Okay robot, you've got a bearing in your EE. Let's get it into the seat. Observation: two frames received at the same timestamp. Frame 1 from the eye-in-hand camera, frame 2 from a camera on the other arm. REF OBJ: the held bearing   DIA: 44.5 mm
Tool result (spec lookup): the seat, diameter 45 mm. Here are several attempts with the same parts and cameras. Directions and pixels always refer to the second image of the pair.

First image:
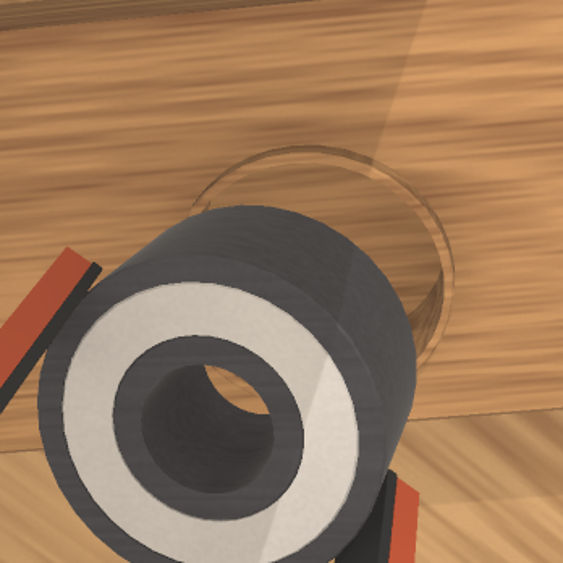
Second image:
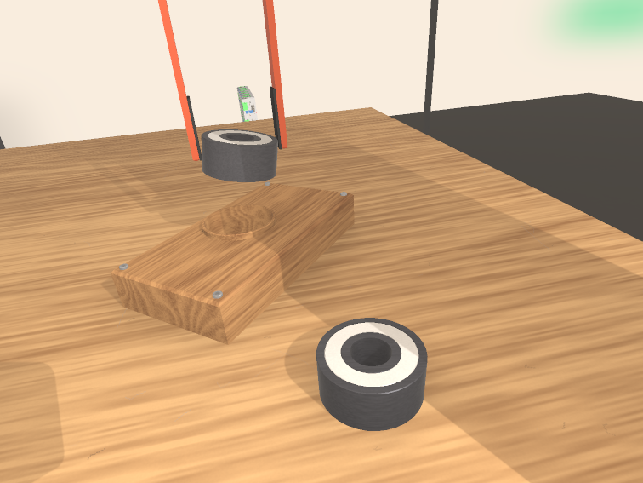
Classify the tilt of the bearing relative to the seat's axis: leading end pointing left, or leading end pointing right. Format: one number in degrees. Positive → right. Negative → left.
-10
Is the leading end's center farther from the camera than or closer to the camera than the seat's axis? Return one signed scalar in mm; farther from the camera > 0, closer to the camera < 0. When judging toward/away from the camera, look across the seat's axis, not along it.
-3
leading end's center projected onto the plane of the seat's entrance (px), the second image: [247, 218]
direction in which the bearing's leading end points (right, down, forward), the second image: [-0.10, 0.88, 0.47]

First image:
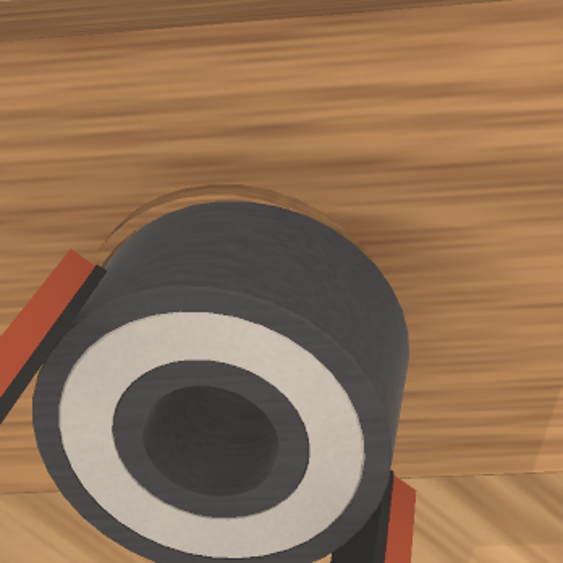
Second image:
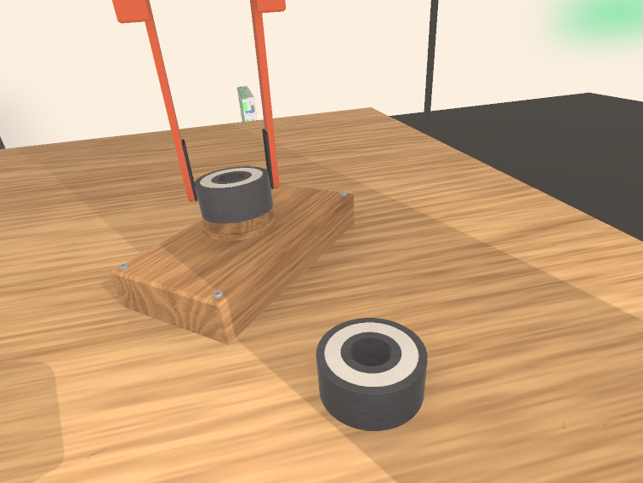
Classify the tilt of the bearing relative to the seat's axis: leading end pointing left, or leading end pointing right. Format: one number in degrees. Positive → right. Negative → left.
1
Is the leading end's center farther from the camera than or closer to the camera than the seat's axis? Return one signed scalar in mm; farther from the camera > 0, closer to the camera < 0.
-9
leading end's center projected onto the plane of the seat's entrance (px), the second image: [240, 223]
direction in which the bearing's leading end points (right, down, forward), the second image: [0.10, 0.87, 0.49]

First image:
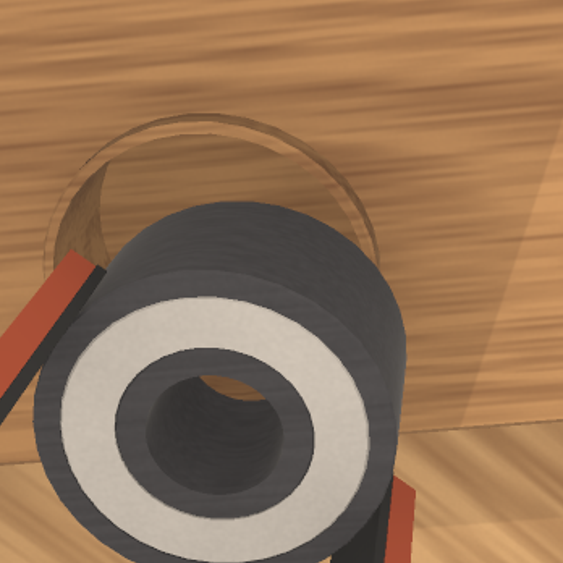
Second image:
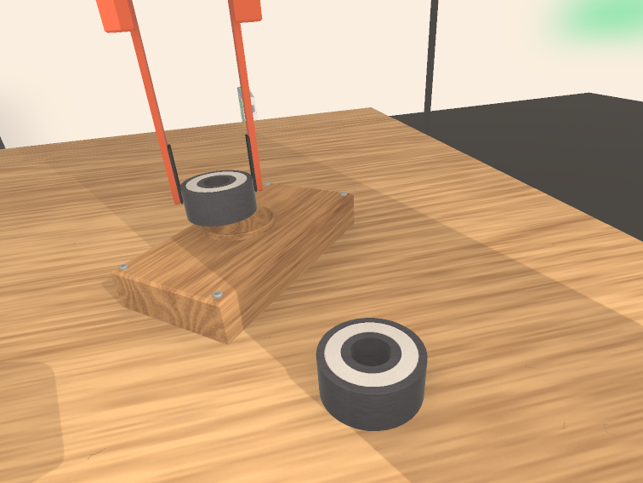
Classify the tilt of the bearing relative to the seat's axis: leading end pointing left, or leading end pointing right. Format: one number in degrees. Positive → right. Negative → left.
0
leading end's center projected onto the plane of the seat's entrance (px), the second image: [224, 220]
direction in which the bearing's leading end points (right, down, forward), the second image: [0.07, 0.86, 0.51]
